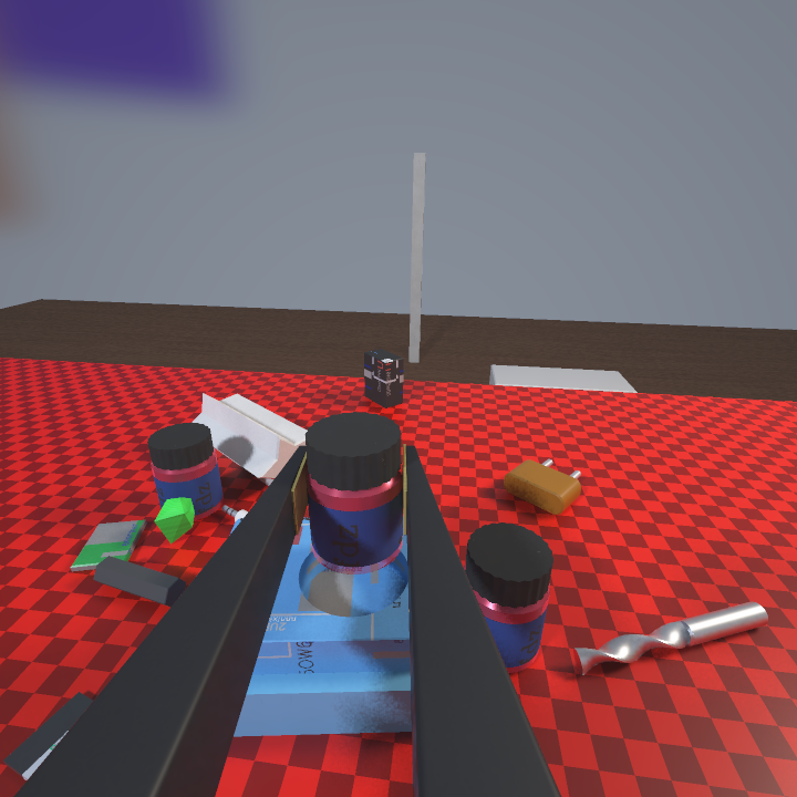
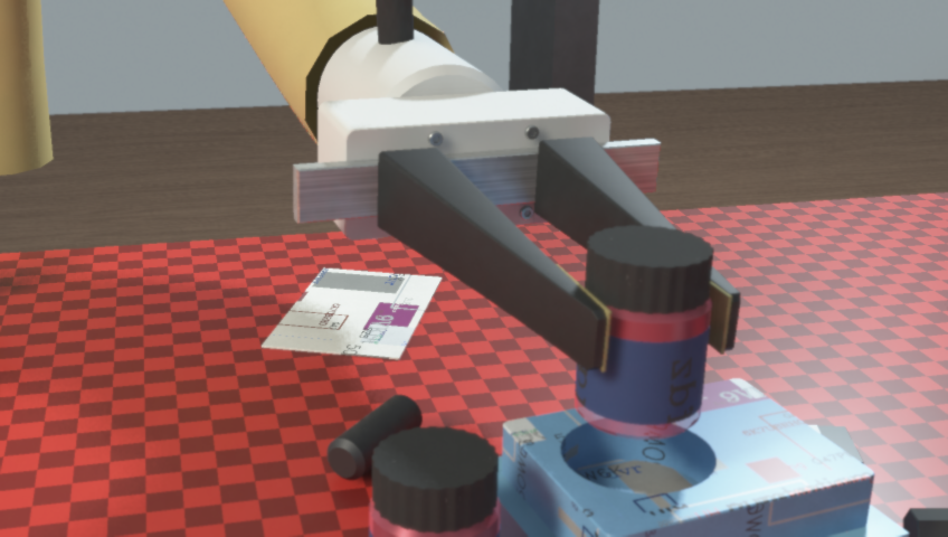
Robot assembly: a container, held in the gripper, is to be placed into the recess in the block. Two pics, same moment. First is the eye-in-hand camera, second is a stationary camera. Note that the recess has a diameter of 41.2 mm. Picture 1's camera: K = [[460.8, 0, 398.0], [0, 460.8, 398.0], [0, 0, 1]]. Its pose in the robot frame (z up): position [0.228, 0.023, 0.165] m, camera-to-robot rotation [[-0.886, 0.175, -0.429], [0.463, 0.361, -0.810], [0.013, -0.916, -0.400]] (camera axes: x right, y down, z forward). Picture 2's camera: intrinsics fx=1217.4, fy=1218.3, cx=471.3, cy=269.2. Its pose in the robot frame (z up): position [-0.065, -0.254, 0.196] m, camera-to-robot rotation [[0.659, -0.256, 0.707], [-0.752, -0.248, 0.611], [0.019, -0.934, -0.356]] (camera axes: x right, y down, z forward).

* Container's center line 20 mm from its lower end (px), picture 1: (356, 499)
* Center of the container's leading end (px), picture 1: (357, 545)
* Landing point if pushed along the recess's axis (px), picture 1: (358, 570)
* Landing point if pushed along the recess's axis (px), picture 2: (633, 454)
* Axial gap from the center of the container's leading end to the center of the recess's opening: 12.2 mm
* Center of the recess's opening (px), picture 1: (354, 571)
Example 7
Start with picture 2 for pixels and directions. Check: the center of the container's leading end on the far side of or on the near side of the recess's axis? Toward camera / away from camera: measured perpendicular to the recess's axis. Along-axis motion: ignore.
Near side
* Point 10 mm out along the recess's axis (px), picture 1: (353, 550)
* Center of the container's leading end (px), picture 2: (636, 413)
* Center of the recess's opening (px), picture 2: (638, 453)
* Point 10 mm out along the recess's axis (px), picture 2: (640, 419)
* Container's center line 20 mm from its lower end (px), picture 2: (642, 343)
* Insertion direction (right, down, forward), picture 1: [-0.01, 0.92, 0.40]
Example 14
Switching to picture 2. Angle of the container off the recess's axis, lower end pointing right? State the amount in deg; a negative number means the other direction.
-0.3
